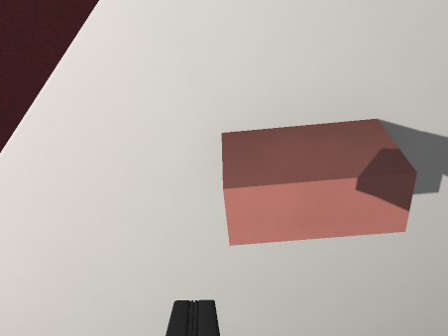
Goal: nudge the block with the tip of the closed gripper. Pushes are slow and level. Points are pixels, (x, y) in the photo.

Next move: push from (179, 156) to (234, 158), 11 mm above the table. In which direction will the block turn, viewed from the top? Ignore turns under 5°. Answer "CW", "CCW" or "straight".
straight
